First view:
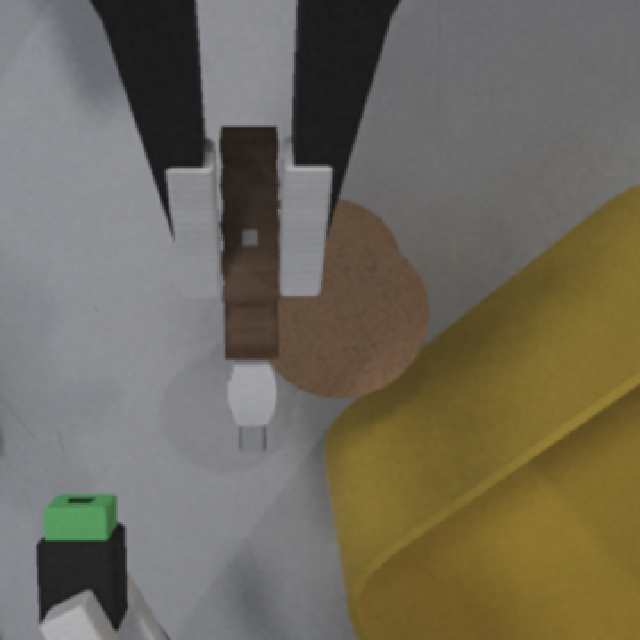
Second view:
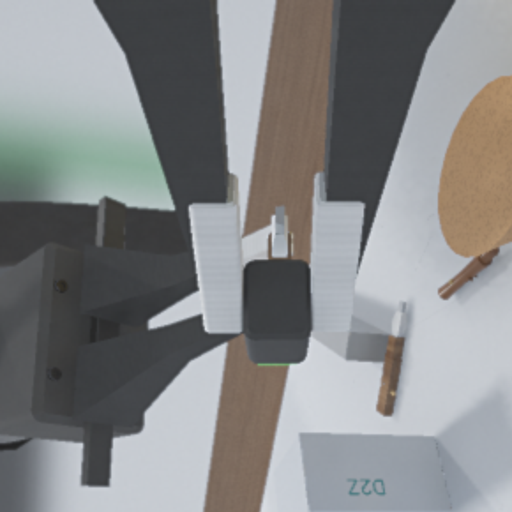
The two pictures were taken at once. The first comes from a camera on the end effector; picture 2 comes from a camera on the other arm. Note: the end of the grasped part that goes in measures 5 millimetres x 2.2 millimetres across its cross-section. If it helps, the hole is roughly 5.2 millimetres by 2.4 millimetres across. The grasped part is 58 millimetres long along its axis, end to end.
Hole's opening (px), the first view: x=80, y=500
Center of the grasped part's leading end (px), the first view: x=252, y=450
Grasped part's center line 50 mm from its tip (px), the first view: x=249, y=174
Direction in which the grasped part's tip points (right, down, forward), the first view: [0.01, 0.99, 0.10]
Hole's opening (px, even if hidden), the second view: x=277, y=338
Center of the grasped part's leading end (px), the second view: x=279, y=215
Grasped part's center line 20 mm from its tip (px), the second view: x=279, y=252
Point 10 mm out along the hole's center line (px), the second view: x=277, y=351
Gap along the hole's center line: 9.0 mm
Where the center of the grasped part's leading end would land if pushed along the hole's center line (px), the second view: x=279, y=195
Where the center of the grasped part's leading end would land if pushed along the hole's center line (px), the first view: x=253, y=498
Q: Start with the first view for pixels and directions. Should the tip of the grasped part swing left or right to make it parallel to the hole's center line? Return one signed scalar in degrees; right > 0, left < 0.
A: 0
